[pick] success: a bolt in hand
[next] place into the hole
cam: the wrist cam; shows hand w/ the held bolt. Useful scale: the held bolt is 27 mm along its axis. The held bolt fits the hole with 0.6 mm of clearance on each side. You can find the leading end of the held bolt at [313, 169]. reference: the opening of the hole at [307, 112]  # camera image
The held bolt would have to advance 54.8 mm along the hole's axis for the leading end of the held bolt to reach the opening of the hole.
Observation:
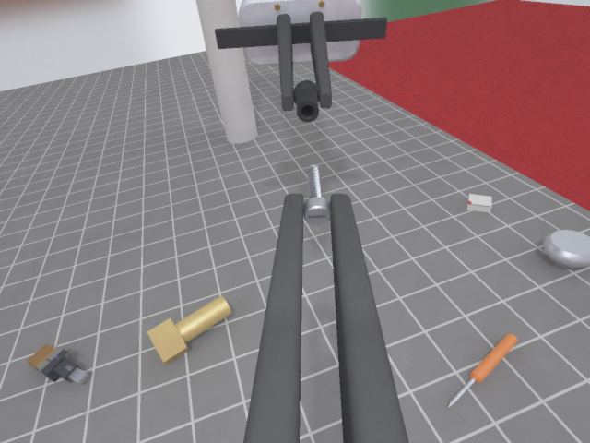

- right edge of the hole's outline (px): [313, 111]
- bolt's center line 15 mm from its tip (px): [315, 194]
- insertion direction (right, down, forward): [-0.02, -0.69, 0.73]
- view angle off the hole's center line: 27°
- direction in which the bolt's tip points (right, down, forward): [-0.02, -0.70, 0.71]
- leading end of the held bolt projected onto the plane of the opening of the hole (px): [307, 106]
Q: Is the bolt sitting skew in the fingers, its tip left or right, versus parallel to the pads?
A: left
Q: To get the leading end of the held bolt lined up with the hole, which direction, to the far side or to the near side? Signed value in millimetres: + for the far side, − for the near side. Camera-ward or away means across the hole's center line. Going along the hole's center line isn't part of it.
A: +3.1
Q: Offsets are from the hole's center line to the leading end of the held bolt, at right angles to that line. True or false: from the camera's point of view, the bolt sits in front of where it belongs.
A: True
